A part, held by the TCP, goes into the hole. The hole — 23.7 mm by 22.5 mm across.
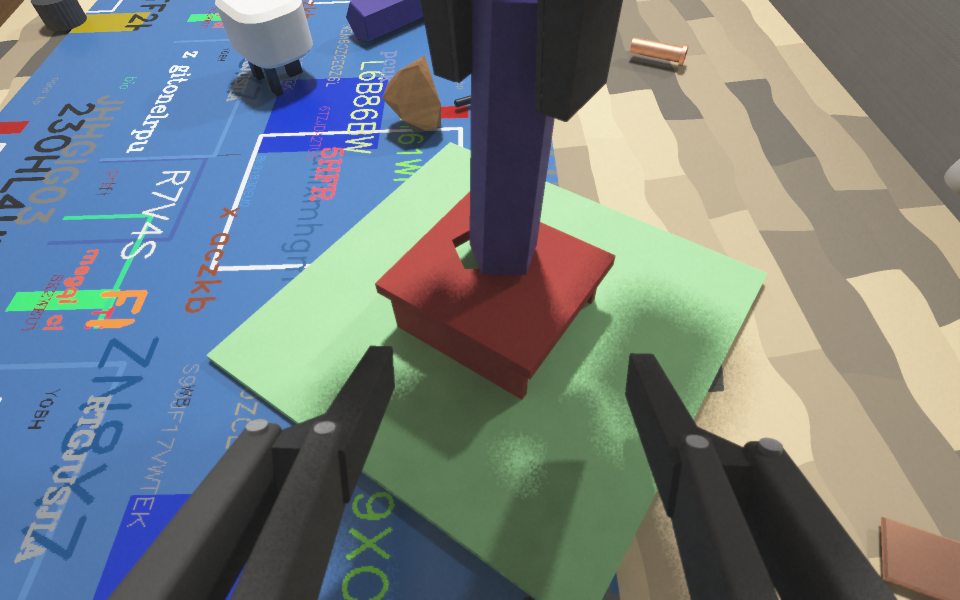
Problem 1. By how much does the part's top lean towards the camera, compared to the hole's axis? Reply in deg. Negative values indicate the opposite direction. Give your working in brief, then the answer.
If it were straight, the part would be seen about 43° from end-on
It's seen about 43° from end-on
Its top leans 43 - 43 = 0°
Answer: 0

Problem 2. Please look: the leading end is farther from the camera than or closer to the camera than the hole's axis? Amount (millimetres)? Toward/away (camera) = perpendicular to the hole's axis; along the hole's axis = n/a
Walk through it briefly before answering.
Leading end at (503, 254), hole at (485, 246)
Gap along the axis ≈ 1.8 mm
Pushed straight in, it lands at (503, 257)
Its miss has a component of 11.3 px closer to the camera
Scale that way ≈ 2.12 px/mm
Offset = 11.3 / 2.12 = 5.3 mm
Answer: 5.3 mm closer

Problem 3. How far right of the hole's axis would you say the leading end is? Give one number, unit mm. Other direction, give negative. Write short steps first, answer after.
Leading end at (503, 254), hole at (485, 246)
Gap along the axis ≈ 1.8 mm
Pushed straight in, it lands at (503, 257)
Its miss has a component of 17.6 px right
Scale that way ≈ 2.89 px/mm
Offset = 17.6 / 2.89 = 6.1 mm
Answer: 6.1

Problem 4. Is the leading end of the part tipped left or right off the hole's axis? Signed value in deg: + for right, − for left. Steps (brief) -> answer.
Leading end at (503, 254)
50 mm back along its center line: (512, 128)
If it were straight, that would be at (503, 129)
The difference has a component of 9.5 px right
At about 3.68 px/mm, that's 9.5 / 3.68 = 2.6 mm
Its top leans asin(2.6 / 50) = 3° that way, so its leading end points left
Answer: -3
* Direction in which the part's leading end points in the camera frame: [-0.02, 0.62, 0.78]
